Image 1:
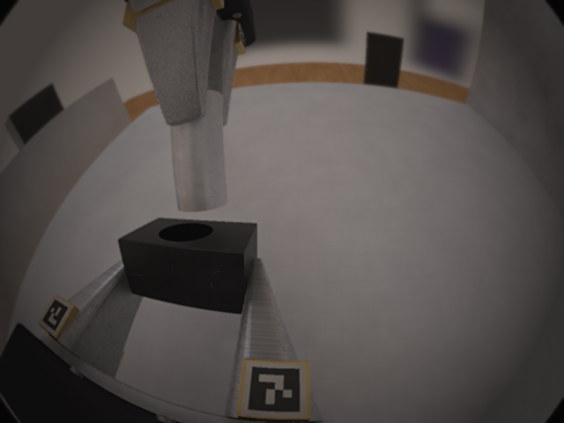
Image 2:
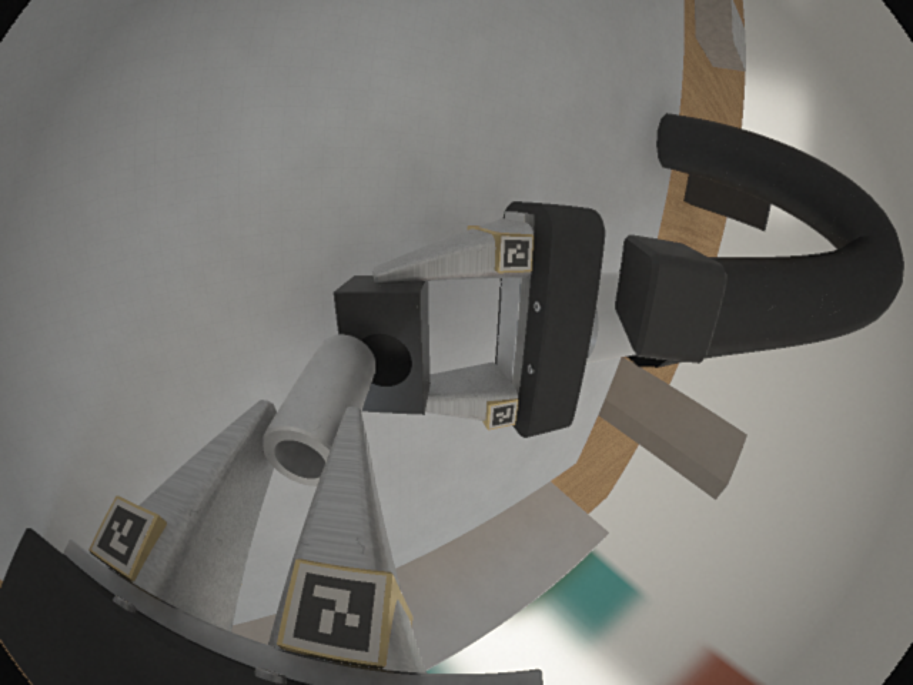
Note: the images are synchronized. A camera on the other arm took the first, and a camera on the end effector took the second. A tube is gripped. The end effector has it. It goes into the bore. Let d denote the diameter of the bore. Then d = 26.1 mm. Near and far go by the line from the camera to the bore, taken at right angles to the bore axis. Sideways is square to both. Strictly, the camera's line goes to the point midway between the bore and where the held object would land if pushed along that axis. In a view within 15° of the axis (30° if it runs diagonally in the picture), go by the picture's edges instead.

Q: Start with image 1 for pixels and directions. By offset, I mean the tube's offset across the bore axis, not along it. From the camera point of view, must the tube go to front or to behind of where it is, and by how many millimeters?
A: To front, 10.5 mm
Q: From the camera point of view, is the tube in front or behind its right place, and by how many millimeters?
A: Behind, 10.5 mm
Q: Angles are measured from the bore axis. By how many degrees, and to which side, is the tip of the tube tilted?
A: 5° to the right
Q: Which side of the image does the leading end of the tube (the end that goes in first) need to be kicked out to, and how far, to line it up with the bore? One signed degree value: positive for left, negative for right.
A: 5°
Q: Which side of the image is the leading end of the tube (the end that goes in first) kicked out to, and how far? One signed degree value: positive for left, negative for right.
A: -5°
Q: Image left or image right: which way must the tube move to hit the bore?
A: Image left
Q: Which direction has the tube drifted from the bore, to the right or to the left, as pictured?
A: It has drifted to the right.
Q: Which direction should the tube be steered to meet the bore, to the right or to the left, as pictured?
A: It should be steered to the left.
